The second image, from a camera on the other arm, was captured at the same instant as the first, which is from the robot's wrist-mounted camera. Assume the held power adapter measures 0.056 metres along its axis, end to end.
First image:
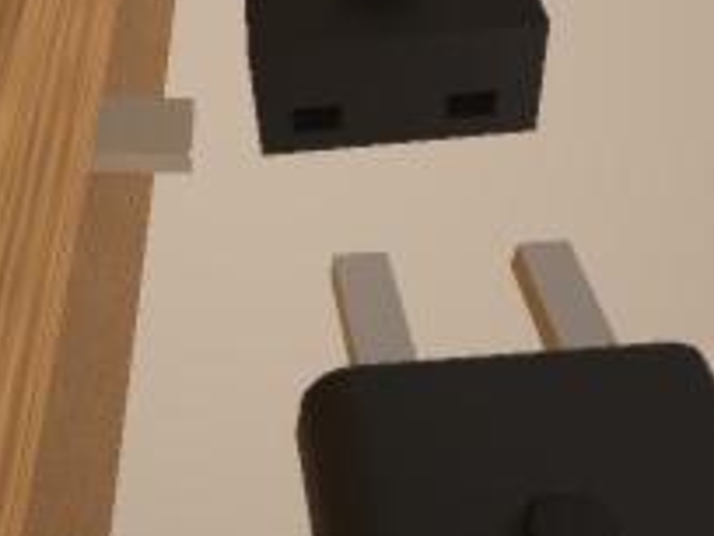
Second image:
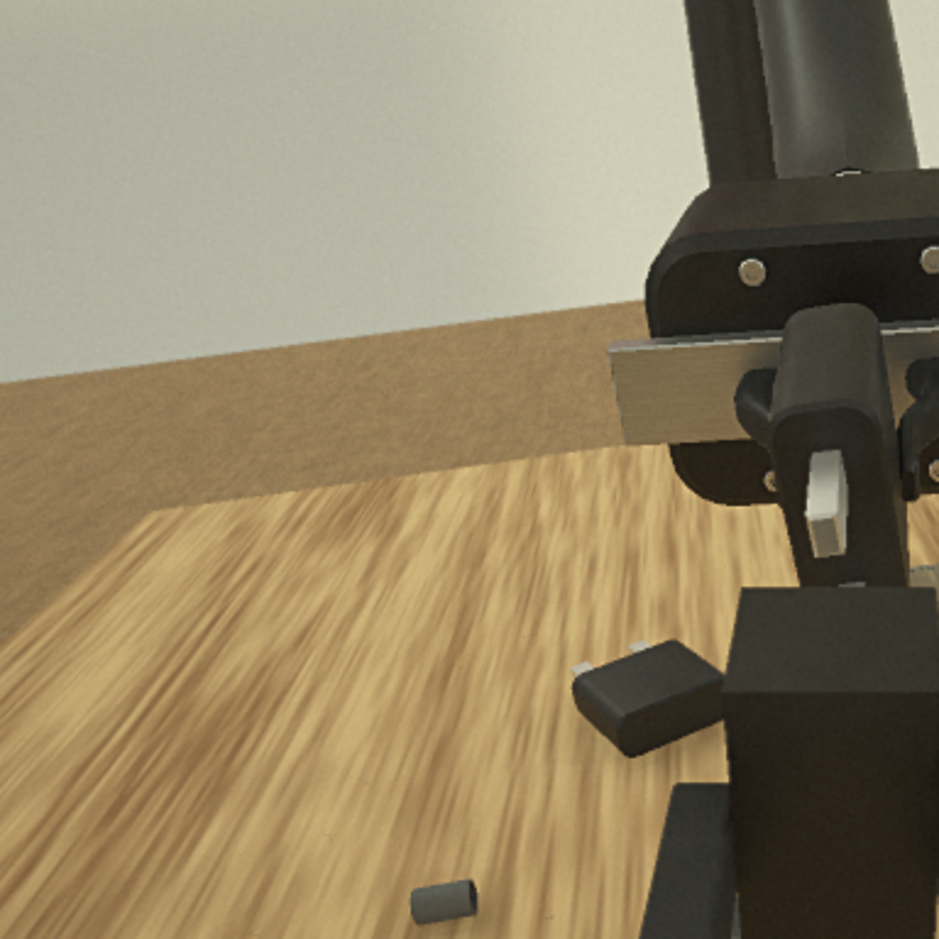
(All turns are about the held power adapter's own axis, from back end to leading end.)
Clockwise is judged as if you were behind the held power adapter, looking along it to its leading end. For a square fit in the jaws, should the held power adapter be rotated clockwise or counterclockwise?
counterclockwise
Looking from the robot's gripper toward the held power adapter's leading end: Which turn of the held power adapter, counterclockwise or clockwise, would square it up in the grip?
counterclockwise
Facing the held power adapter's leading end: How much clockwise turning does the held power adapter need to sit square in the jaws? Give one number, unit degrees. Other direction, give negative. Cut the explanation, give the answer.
5
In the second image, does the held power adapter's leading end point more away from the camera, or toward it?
toward
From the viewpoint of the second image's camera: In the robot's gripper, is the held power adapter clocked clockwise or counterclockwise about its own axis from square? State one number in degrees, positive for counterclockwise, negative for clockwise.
5
